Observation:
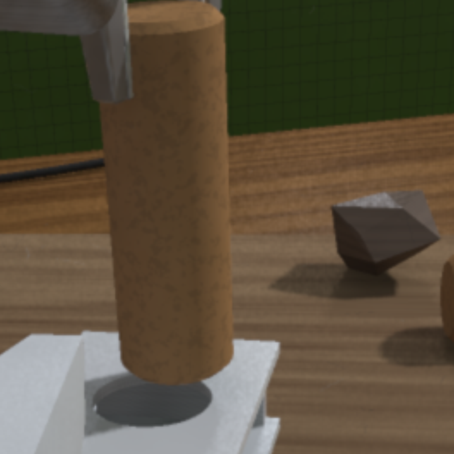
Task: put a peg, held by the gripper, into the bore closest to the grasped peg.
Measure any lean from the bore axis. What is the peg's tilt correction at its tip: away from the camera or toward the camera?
The tip needs 2° toward the camera.
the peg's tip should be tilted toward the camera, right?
yes
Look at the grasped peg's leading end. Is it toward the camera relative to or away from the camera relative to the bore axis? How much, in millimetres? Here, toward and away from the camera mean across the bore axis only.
6 mm away
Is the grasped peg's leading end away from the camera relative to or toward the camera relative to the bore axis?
Away
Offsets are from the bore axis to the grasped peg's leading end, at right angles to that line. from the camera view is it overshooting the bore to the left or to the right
to the right
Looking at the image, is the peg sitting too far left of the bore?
No
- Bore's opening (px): [151, 398]
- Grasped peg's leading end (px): [177, 362]
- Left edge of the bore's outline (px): [91, 401]
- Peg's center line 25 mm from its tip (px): [172, 267]
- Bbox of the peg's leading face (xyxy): [129, 340, 225, 384]
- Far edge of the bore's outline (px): [151, 372]
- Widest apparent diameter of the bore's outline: 120 px
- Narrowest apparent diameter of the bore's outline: 54 px
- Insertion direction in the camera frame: [0.05, 0.89, 0.46]
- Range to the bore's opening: 28.2 cm
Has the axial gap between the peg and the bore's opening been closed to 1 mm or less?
No
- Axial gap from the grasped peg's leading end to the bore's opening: 7 mm
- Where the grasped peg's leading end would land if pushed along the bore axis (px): [178, 386]
